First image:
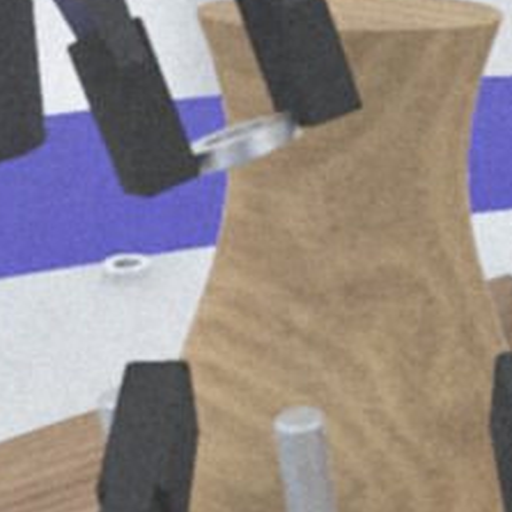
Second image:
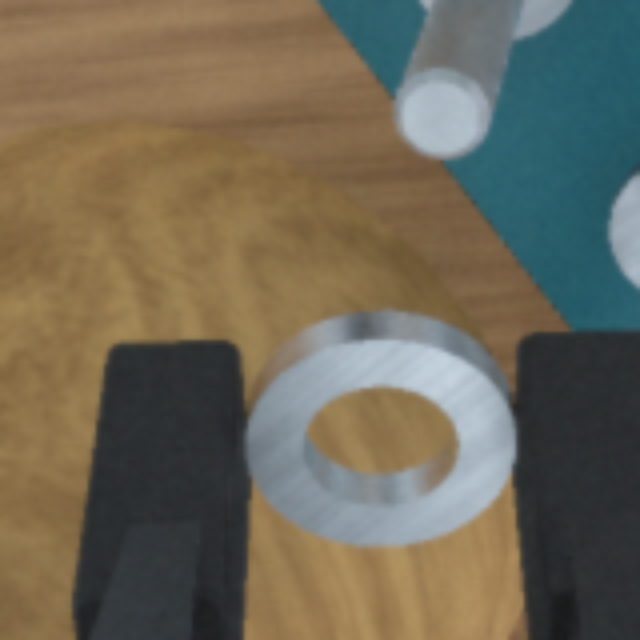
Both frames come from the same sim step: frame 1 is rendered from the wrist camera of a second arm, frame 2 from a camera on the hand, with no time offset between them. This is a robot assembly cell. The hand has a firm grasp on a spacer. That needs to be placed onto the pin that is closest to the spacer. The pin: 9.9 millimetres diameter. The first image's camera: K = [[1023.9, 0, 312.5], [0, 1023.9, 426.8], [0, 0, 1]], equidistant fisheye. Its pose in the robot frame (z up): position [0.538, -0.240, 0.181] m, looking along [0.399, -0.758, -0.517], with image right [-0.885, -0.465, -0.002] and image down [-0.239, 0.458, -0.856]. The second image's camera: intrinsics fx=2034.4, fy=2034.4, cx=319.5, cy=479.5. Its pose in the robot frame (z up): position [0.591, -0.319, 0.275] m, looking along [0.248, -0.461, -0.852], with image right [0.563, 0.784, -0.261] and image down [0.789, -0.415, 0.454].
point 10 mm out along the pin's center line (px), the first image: [292, 369]
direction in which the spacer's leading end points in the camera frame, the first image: [0.32, 0.85, 0.41]
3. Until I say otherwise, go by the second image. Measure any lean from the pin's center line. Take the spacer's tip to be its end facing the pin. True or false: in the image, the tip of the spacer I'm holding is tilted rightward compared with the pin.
False
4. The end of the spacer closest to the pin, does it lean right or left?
It leans left.
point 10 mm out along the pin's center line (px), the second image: [426, 160]
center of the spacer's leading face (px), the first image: [243, 153]
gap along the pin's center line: 52 mm
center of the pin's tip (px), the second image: [440, 118]
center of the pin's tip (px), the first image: [298, 416]
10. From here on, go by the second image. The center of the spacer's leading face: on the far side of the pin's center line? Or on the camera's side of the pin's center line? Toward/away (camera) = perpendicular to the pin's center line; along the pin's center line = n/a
far side
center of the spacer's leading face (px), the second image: [380, 416]
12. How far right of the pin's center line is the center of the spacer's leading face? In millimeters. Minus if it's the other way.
3
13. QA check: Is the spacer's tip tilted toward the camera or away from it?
The tip is tilted 4° toward the camera.
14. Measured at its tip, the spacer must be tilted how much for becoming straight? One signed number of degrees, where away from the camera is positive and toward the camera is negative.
+4°
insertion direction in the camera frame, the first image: [0.12, 0.88, 0.46]
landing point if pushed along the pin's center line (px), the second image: [461, 149]
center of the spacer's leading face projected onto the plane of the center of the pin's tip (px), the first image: [281, 413]
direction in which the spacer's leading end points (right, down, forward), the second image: [0.01, -0.66, 0.75]
